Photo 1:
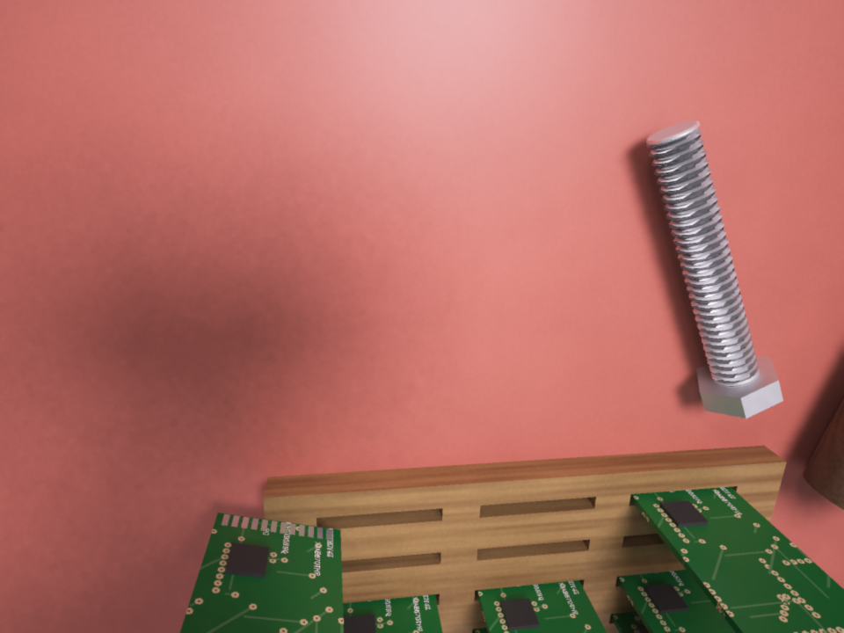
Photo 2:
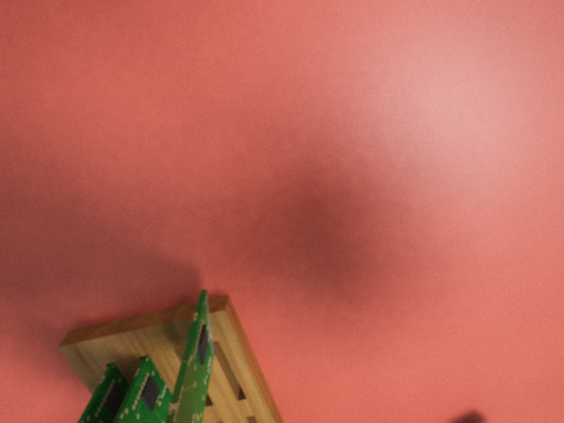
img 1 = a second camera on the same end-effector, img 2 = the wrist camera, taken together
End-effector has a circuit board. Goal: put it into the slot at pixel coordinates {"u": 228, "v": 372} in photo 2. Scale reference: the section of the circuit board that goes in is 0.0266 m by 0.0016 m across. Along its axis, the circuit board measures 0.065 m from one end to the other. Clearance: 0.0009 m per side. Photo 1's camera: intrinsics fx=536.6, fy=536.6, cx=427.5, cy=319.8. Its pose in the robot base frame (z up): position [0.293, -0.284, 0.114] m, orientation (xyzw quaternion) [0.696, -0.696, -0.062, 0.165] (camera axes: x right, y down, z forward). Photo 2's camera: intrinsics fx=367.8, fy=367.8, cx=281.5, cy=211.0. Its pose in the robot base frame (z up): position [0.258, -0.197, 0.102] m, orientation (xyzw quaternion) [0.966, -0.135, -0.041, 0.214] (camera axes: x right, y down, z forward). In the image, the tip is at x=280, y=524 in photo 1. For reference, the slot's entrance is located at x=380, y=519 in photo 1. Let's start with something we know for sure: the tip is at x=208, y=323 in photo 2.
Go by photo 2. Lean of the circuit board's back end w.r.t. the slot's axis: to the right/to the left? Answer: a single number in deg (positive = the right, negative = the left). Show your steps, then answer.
Tip at x=208, y=323
30 mm back along its center line: x=188, y=413
If it were straight, that would be at x=182, y=411
The difference has a component of 5.9 px to the right
At about 4.22 px/mm, that's 5.9 / 4.22 = 1.4 mm
Its back end leans asin(1.4 / 30) = 3° that way, so its tip points to the left
So: +3
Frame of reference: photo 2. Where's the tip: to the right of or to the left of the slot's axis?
left
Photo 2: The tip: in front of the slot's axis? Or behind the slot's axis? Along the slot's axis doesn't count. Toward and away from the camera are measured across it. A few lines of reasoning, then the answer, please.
Photo 2: tip at x=208, y=323, slot at x=228, y=372
Photo 1: tip at x=280, y=524, slot at x=380, y=519
Let g be the gap along the axis, d the offset away from photo 2's camera, and s the offset to the right in photo 2
s ≈ -10.0 mm
In photo 2 it looks -12.8 mm out along the axis: 0.76 g + 0.65 d + 0.03 s = -12.8
In photo 1 it looks -21.9 mm across the axis (right is positive): 0.83 d + 0.56 s = -21.9
Solving: g = 0.3 mm, d = -19.6 mm
So: in front
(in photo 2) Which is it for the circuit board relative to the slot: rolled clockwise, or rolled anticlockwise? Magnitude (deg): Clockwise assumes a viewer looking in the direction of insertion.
clockwise, 16°
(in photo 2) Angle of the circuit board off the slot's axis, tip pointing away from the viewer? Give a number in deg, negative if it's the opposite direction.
0
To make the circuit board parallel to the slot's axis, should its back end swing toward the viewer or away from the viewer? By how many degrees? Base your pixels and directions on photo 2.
0°
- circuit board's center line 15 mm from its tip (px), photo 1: x=273, y=573
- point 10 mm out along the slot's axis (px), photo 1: x=383, y=551
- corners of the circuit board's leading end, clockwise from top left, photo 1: x=217, y=511, x=340, y=529, x=338, y=535, x=216, y=518
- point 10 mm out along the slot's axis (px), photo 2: x=223, y=398
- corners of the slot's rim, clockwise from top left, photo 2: x=208, y=342, x=218, y=340, x=246, y=399, x=237, y=400
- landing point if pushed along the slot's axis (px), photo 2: x=208, y=322
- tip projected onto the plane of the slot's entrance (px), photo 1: x=280, y=522
